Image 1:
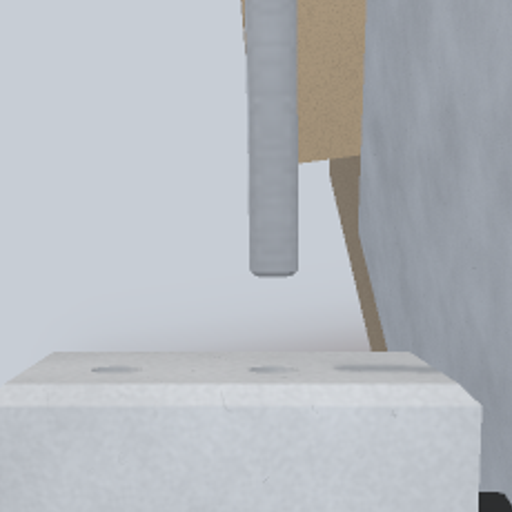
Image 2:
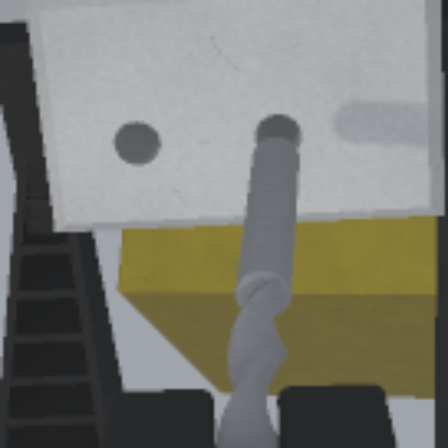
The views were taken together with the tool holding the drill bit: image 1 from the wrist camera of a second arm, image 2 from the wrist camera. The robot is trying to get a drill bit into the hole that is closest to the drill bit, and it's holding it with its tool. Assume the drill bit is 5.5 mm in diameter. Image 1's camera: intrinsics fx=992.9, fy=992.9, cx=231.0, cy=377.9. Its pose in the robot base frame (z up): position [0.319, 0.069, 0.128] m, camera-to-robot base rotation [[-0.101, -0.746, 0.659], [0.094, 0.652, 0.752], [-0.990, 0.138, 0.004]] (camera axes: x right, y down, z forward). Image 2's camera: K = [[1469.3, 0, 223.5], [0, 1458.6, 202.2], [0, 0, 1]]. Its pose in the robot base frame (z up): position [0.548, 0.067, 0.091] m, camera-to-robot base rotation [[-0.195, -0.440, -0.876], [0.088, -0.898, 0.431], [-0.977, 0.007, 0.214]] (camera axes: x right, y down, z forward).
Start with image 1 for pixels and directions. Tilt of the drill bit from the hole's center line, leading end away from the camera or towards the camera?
Away
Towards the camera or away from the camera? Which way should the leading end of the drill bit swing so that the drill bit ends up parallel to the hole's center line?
Towards
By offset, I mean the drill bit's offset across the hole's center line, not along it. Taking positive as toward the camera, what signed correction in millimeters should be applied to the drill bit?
+1.5 mm
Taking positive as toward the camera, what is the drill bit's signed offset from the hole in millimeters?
-1.5 mm
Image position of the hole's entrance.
[273, 369]
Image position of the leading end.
[274, 274]
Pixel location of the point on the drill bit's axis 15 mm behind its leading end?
[272, 136]
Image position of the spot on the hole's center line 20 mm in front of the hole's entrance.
[274, 187]
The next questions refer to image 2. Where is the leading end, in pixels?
[276, 156]
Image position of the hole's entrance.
[278, 136]
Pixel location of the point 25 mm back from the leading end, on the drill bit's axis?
[265, 265]
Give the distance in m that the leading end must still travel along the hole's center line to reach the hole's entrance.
0.0105 m
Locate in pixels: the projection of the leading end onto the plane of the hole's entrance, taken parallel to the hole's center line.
[278, 125]
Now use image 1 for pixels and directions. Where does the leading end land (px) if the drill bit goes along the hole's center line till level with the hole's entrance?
[273, 368]
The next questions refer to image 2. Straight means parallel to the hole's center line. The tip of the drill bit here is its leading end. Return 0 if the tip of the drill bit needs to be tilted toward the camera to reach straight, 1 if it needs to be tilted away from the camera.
1
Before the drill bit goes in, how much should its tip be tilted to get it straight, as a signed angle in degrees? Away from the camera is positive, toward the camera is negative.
+5.3°
